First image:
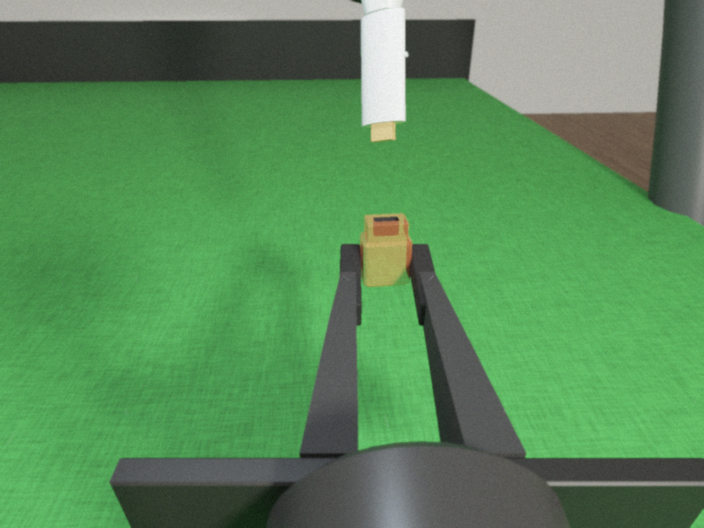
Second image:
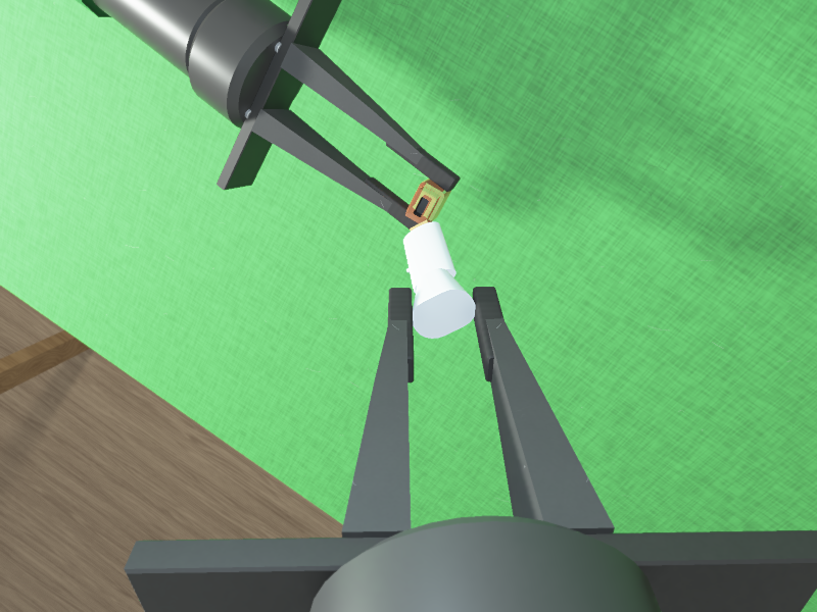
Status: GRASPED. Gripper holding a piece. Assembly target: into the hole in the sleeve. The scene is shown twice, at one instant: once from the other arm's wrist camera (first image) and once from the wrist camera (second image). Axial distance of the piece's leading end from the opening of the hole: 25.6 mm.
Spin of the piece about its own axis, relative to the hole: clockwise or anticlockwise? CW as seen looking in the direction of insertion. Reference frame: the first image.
clockwise
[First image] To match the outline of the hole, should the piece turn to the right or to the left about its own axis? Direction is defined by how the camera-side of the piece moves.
right
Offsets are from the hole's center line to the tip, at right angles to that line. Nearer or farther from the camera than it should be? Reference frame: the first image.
farther
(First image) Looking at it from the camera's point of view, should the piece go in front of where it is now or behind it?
front
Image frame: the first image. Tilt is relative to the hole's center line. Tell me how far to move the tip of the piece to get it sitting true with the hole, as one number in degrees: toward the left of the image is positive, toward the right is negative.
2°
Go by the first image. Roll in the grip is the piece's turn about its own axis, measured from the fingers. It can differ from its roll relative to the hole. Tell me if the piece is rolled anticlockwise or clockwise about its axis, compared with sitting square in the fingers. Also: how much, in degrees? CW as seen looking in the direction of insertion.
anticlockwise, 28°
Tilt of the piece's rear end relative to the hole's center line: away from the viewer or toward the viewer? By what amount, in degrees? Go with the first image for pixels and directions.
away, 25°
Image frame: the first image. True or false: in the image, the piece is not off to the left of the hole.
False
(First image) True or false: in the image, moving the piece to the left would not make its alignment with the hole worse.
False
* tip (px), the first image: [383, 140]
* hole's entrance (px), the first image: [386, 219]
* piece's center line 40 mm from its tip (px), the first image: [382, 18]
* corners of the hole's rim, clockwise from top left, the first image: [372, 217], [397, 216], [399, 220], [374, 221]
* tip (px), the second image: [419, 226]
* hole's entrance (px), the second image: [420, 207]
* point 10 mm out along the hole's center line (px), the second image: [415, 211]
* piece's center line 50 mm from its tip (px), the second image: [438, 296]
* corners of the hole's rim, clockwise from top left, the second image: [421, 196], [429, 200], [420, 218], [412, 213]
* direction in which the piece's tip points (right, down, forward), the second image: [-0.10, -0.57, 0.82]
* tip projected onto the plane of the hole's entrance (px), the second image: [434, 213]
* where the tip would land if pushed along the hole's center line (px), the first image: [381, 212]
